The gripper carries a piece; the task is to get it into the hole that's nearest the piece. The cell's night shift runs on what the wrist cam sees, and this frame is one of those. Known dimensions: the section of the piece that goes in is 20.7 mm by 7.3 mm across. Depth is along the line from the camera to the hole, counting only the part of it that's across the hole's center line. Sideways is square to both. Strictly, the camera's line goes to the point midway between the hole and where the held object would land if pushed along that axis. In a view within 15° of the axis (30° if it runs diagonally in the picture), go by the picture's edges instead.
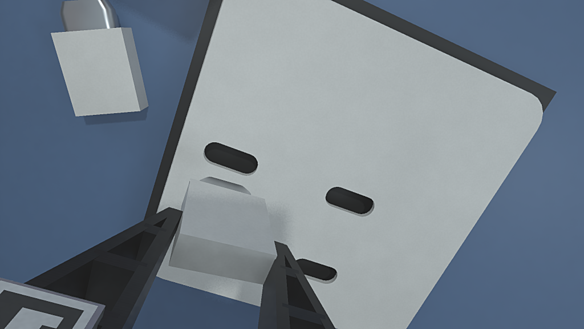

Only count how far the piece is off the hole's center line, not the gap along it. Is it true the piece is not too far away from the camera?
No
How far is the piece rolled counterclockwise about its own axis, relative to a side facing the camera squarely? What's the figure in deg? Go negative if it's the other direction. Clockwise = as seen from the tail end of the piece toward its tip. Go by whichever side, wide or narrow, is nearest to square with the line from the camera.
-18
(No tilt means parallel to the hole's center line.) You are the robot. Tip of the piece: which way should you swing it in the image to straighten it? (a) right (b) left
a
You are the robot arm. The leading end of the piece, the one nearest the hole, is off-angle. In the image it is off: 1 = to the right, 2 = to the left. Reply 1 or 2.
2
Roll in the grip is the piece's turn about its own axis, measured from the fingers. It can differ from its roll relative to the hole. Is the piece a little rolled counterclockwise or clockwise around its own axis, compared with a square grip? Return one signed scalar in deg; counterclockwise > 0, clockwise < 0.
0
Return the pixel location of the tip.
[224, 187]
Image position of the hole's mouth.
[230, 159]
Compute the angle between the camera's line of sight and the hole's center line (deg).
21 deg
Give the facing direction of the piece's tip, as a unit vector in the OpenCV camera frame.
[-0.18, -0.39, 0.90]
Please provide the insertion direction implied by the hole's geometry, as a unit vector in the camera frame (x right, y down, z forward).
[-0.05, -0.35, 0.93]
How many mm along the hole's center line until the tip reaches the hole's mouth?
19.6 mm
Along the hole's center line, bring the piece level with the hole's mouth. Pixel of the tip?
[230, 168]
